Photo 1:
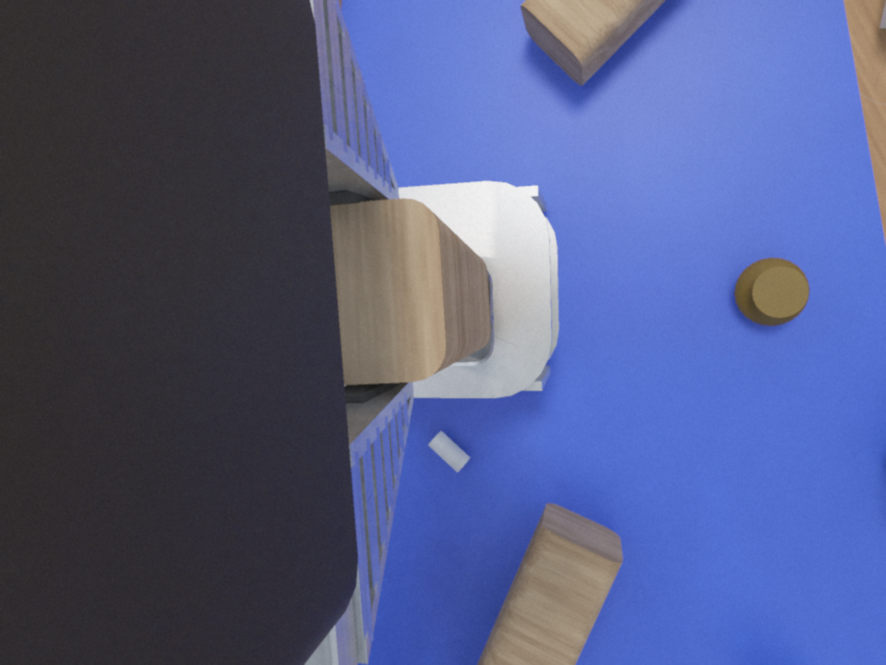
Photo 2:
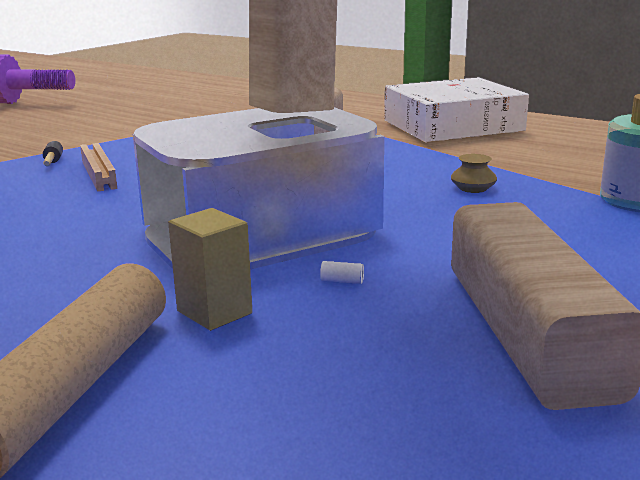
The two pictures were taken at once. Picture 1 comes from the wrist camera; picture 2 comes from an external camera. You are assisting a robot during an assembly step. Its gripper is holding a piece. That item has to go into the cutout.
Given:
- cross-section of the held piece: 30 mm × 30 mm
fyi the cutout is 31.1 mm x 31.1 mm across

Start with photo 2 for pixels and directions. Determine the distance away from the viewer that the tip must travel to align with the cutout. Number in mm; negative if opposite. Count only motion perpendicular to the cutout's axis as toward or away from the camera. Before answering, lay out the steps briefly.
Photo 2: tip at (290, 106), cutout at (292, 126)
Photo 1: tip at (440, 304), cutout at (442, 314)
Let g be the gap along the axis, d the offset away from photo 2's camera, and s the offset to the right in photo 2
s ≈ -0.5 mm
In photo 2 it looks 8.6 mm out along the axis: 0.97 g + 0.24 d = 8.6
In photo 1 it looks -3.4 mm across the axis (down is positive): -0.8 d + 0.6 s = -3.4
Solving: g = 7.9 mm, d = 3.9 mm
Answer: -3.9

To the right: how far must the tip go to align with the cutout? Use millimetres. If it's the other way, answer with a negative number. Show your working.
Tip at (290, 106), cutout at (292, 126)
Gap along the axis ≈ 7.9 mm
Pushed straight in, it lands at (291, 124)
Its miss has a component of 1.2 px to the left
Scale that way ≈ 2.3 px/mm
Offset = 1.2 / 2.3 = 0.5 mm
Answer: 0.5

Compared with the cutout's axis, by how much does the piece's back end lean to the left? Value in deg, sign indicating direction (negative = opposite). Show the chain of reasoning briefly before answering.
Tip at (290, 106)
30 mm back along its center line: (292, 35)
If it were straight, that would be at (288, 35)
The difference has a component of 3.4 px to the right
At about 2.38 px/mm, that's 3.4 / 2.38 = 1.4 mm
Its back end leans asin(1.4 / 30) = 3° that way, so its tip points to the left
Answer: -3

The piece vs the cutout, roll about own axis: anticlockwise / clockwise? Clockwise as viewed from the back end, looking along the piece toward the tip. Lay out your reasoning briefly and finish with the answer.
Across its tip, its midline runs from (260, 108) to (320, 104)
Matched to the cutout, that would run from (259, 108) to (320, 105)
So it's rolled about 2° anticlockwise
Answer: anticlockwise

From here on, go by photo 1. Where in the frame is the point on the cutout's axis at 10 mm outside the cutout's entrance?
(435, 316)

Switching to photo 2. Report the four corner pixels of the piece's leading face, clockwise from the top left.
(244, 103), (302, 100), (338, 109), (277, 113)

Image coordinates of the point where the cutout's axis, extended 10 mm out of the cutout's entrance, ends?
(292, 103)

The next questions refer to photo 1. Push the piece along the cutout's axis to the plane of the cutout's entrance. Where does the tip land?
(446, 303)

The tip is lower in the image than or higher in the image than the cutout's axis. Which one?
higher

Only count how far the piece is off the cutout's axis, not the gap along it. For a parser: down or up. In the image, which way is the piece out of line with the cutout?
up
